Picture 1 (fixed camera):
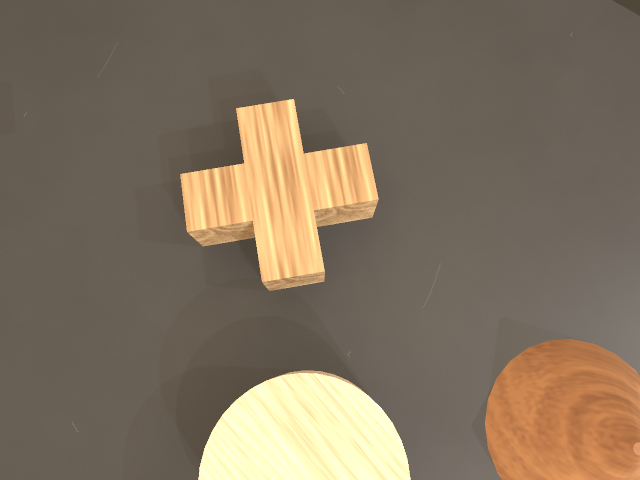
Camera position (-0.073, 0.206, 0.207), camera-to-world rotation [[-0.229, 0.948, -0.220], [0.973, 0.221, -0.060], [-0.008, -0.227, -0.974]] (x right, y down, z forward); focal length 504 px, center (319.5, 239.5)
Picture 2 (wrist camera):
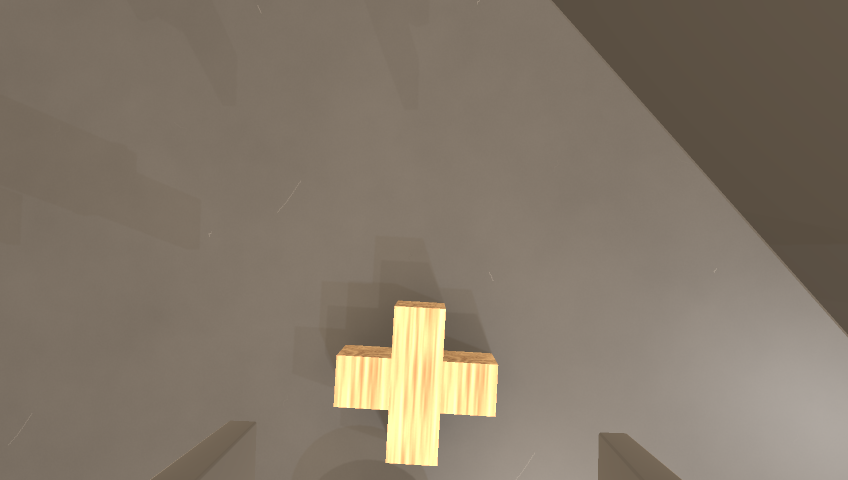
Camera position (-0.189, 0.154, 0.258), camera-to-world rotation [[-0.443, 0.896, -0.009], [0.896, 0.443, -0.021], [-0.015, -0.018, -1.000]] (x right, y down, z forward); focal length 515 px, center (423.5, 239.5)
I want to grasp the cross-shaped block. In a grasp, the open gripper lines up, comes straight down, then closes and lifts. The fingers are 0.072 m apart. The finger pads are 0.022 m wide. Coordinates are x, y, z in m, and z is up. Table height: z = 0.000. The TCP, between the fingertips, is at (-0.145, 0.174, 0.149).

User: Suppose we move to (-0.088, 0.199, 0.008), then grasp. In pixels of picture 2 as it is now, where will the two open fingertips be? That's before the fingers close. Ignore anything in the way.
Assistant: (348, 474) and (497, 479)

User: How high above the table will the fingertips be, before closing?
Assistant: 0.008 m

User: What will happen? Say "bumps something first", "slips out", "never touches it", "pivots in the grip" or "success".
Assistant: never touches it
